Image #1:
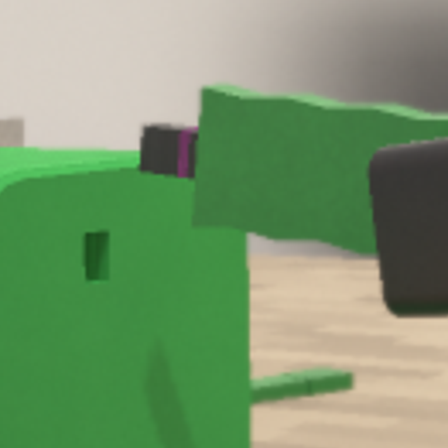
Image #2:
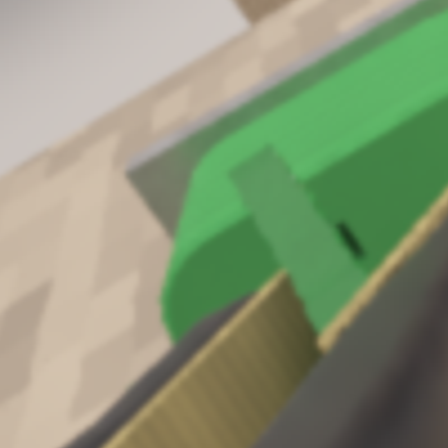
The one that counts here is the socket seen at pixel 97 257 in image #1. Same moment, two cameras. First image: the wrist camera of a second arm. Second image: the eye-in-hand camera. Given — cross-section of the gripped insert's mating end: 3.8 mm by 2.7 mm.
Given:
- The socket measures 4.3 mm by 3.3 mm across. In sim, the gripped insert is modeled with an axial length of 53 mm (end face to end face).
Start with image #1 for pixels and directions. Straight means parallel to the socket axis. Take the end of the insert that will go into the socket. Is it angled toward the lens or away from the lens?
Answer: Toward the lens
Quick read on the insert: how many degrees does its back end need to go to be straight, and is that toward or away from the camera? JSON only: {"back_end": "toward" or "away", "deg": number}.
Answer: {"back_end": "toward", "deg": 11}
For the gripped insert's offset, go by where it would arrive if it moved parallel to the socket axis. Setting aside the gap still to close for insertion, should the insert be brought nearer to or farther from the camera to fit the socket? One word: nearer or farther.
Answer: farther
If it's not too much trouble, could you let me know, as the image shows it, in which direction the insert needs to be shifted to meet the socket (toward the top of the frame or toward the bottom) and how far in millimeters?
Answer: Toward the bottom of the frame, 9 mm
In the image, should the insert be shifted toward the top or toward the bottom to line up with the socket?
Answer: Toward the bottom
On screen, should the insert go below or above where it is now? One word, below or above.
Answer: below
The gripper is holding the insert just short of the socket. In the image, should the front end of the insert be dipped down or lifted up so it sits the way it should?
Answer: down
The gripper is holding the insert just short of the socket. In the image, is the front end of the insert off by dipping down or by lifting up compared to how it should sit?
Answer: up
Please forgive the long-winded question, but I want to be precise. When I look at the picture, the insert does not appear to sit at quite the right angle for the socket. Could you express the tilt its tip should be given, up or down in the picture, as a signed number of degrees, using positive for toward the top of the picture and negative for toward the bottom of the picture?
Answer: -5°
